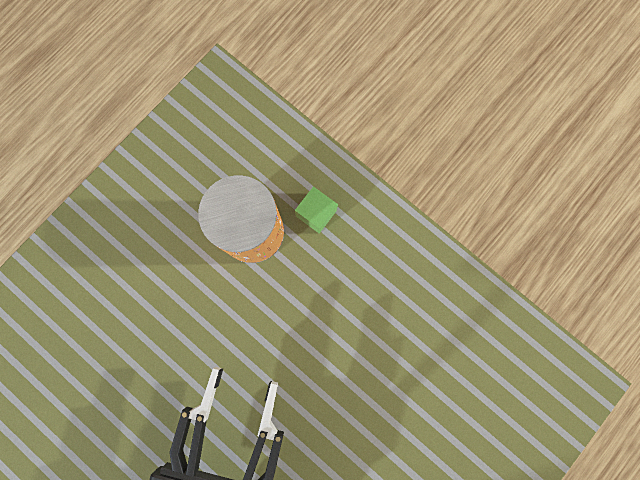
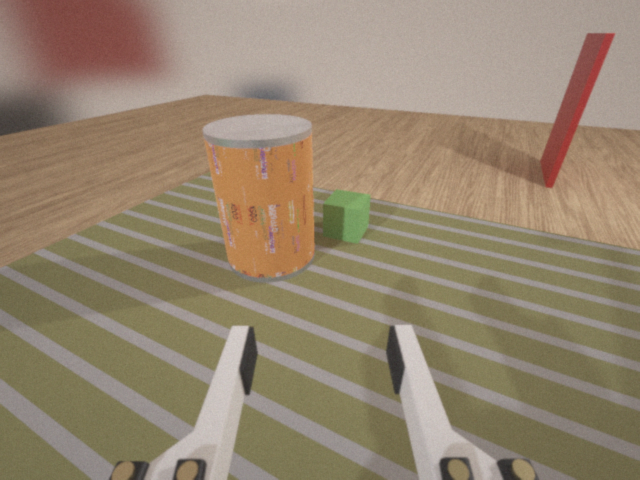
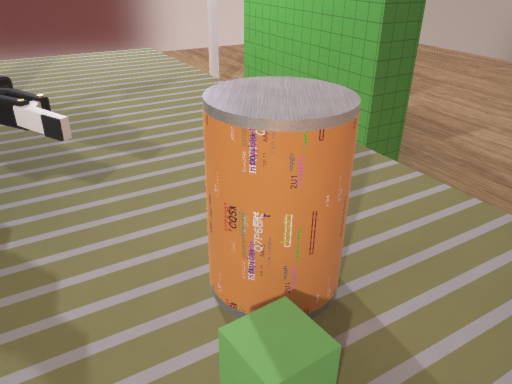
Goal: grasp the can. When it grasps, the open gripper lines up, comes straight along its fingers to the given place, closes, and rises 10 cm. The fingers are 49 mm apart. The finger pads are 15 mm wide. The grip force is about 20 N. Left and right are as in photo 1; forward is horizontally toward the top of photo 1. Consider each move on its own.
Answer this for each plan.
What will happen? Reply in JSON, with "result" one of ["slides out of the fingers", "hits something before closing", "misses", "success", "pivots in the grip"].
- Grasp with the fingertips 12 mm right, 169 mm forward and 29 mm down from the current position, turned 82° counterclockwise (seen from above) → {"result": "hits something before closing"}
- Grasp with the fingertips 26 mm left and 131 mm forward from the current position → {"result": "hits something before closing"}
